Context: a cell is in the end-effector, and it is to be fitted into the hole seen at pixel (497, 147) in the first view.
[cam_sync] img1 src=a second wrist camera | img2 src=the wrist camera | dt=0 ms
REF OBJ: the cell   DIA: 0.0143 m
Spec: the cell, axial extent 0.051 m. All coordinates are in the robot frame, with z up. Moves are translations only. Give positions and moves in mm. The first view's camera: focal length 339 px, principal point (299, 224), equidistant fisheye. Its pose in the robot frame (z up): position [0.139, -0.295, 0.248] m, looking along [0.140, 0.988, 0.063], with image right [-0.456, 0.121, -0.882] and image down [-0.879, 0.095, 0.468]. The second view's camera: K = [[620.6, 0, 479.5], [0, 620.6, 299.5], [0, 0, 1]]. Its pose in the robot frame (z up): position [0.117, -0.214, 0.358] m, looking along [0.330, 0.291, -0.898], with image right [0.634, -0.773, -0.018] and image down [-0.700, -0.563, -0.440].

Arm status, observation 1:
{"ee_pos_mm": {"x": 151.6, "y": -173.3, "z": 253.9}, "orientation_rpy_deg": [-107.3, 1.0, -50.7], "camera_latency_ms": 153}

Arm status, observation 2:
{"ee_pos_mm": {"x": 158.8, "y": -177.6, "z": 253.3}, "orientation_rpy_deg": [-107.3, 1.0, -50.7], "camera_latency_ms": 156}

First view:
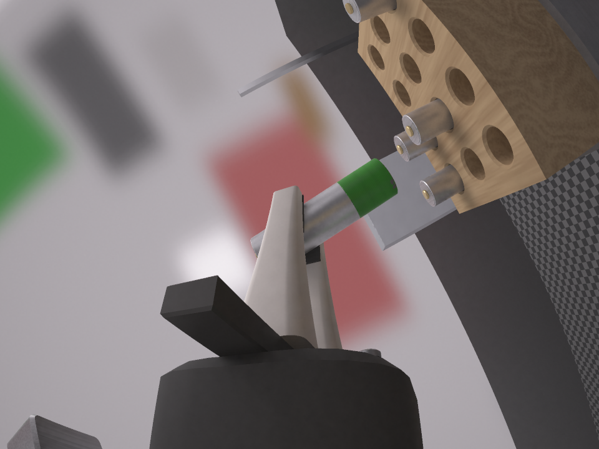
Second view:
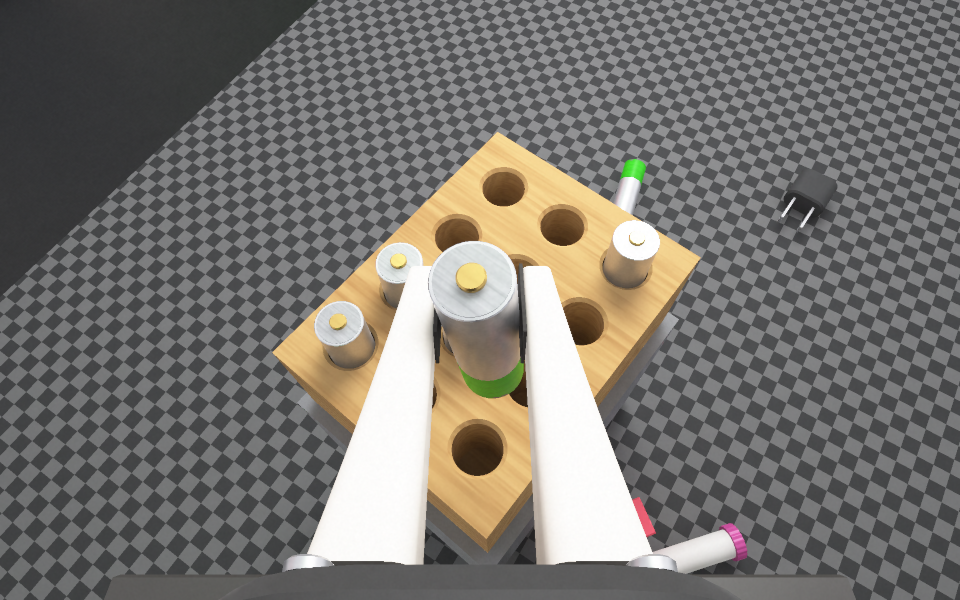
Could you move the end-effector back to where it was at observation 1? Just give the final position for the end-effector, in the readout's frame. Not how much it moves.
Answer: {"x": 151.6, "y": -173.3, "z": 253.9}
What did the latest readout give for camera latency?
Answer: 156 ms
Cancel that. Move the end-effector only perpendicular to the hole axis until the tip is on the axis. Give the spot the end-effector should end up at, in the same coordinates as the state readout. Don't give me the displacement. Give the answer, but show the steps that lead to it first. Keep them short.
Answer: Now at {"x": 158.8, "y": -177.6, "z": 253.3}
Move by {"x": -9.9, "y": -2.3, "z": 0.0}
x: 158.8 - 9.9 = 148.9
y: -177.6 - 2.3 = -179.9
z: 253.3 + 0.0 = 253.3
Final answer: {"x": 148.9, "y": -179.9, "z": 253.3}
